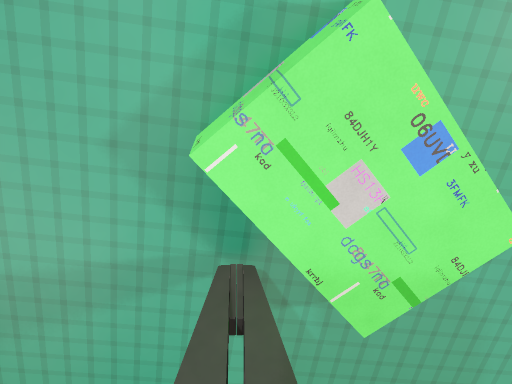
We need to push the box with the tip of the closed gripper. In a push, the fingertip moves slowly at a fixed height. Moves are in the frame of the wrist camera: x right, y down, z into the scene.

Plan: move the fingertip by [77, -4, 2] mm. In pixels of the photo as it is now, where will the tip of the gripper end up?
[427, 262]

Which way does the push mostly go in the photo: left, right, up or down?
right

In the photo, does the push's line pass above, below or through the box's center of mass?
Below it

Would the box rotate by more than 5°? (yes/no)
yes

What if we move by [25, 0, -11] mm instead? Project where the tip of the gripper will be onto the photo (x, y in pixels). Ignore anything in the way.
[303, 278]
